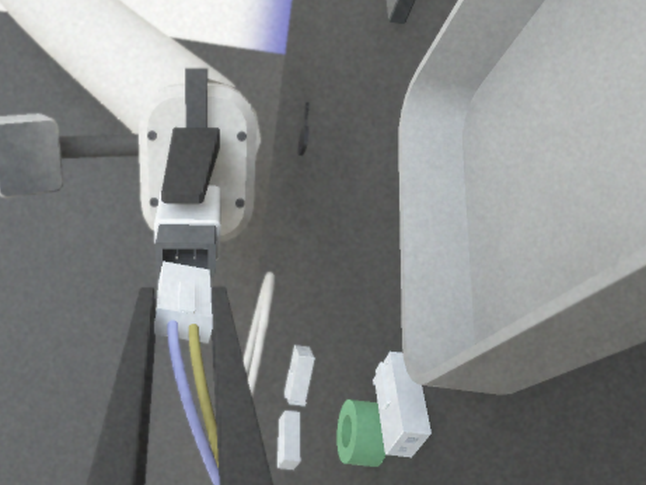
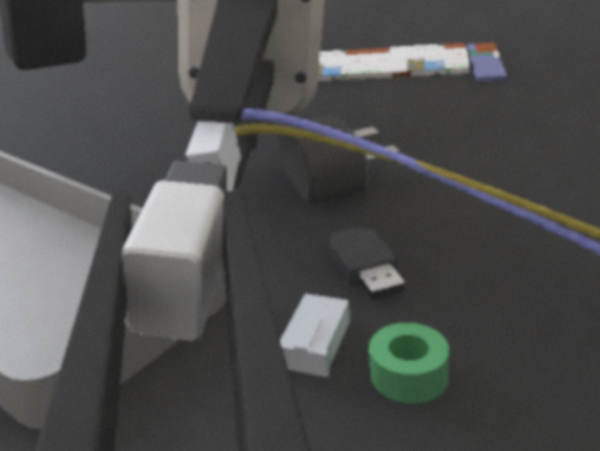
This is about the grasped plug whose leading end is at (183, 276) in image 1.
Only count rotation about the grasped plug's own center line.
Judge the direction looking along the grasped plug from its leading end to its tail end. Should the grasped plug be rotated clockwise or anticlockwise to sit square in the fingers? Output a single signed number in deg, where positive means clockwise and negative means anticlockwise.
12.7
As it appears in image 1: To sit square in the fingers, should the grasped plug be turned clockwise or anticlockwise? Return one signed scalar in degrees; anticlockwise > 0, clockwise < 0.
12.7
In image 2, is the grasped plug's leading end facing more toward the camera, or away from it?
toward
